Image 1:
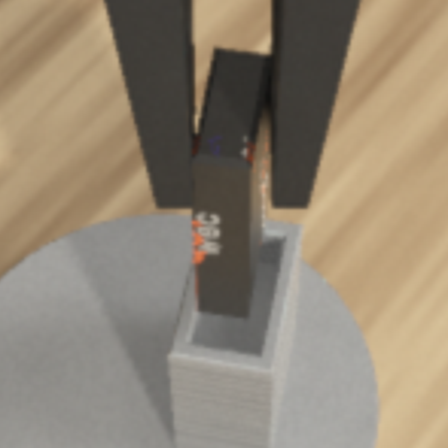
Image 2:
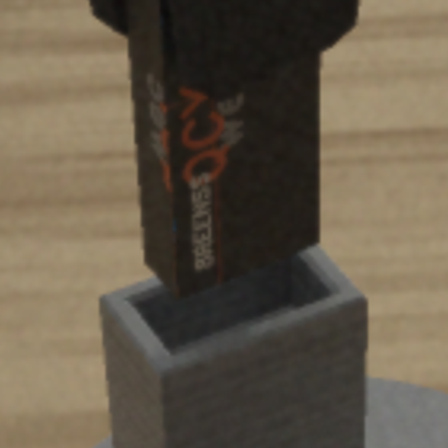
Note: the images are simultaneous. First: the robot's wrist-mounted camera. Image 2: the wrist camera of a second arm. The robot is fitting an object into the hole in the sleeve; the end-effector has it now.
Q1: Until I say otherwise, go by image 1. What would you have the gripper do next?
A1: Turn the object 2 deg clockwise, as seen from its tail end. Then guide it straight in.

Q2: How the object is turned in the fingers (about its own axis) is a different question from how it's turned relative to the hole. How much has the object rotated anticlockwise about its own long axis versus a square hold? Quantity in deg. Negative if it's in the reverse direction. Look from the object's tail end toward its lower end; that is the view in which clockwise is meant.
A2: -9
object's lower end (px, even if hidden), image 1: [232, 265]
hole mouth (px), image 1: [237, 286]
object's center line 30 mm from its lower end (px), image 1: [232, 124]
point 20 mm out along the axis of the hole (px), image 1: [238, 202]
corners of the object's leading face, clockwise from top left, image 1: [221, 216], [259, 221], [243, 315], [203, 310]
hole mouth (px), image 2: [232, 295]
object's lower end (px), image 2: [232, 259]
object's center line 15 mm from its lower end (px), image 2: [227, 124]
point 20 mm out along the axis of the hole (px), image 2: [226, 119]
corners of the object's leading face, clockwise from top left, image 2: [155, 270], [282, 220], [309, 248], [181, 299]
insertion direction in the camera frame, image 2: [0.03, 0.63, 0.78]
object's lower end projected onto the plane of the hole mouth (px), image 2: [234, 300]
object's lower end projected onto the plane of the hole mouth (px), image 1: [232, 284]

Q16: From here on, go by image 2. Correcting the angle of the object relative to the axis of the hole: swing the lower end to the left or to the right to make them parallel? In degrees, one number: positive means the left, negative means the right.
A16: 0
